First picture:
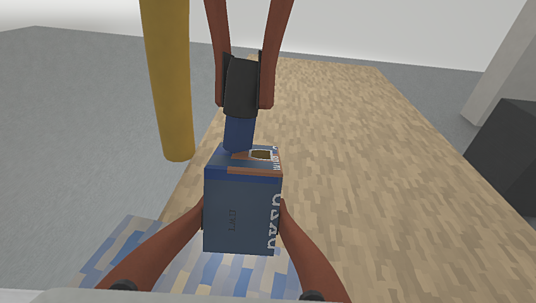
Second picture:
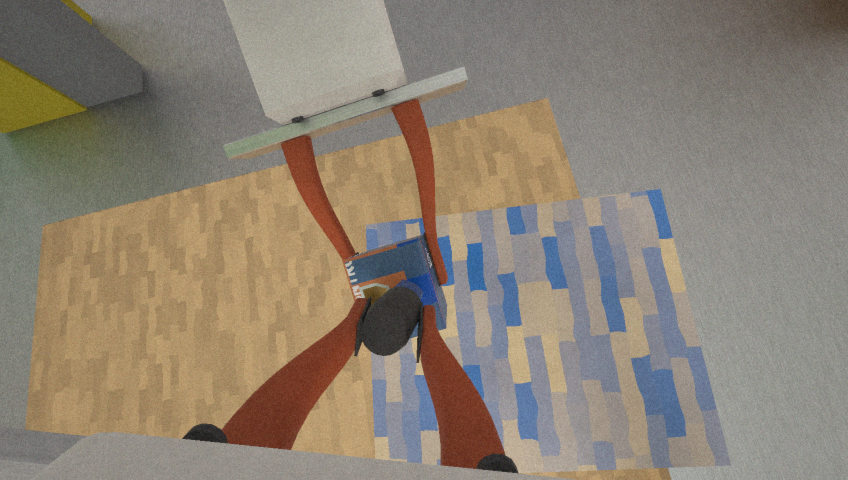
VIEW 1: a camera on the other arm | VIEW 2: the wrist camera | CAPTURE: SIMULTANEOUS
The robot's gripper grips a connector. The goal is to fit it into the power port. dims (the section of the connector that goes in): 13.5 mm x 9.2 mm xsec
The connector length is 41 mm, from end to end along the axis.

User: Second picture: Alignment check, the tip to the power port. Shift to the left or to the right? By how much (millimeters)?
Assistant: Left, 12 mm
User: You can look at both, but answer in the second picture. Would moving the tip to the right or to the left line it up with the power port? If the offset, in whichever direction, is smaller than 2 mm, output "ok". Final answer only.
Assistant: Left
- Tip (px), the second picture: (408, 298)
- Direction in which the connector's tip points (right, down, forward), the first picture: [-0.16, 0.94, 0.29]
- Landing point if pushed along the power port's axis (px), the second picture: (409, 298)
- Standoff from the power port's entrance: 1 mm
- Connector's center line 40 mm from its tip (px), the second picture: (384, 330)
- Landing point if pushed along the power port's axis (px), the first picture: (235, 151)
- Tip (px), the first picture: (236, 148)
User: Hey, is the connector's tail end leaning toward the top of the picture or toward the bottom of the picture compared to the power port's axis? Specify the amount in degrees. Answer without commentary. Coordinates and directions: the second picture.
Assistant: Down, 1.0 degrees
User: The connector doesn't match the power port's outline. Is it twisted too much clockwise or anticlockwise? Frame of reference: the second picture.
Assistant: clockwise
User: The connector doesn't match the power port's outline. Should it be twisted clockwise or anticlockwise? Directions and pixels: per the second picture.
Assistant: anticlockwise
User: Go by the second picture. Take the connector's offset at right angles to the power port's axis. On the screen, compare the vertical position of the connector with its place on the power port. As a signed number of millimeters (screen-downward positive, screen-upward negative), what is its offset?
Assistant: -2 mm
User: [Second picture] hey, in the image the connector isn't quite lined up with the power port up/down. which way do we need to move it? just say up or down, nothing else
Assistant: down
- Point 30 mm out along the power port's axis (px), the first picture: (266, 91)
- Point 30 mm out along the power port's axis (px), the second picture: (361, 323)
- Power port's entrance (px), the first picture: (260, 154)
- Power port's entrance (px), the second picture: (378, 302)
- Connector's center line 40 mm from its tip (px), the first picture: (246, 63)
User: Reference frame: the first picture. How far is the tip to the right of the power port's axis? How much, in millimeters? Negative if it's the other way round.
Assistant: -12
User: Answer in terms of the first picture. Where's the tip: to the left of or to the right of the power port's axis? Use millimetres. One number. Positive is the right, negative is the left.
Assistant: -12
